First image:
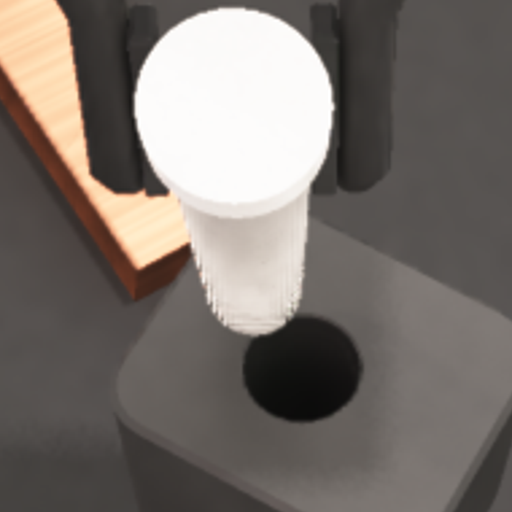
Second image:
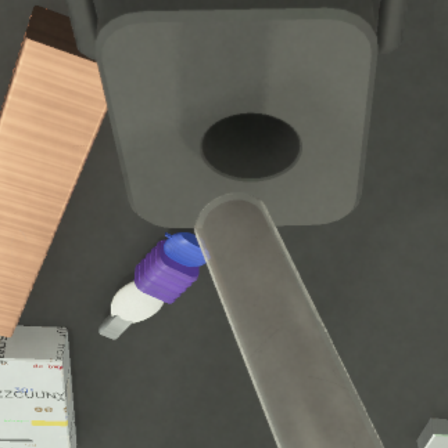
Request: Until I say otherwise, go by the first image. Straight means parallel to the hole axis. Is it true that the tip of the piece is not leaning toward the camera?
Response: Yes
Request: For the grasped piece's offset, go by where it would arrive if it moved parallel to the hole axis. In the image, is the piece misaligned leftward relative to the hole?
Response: Yes
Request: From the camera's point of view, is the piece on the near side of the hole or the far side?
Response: The far side.
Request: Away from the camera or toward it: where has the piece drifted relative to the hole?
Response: Away from it
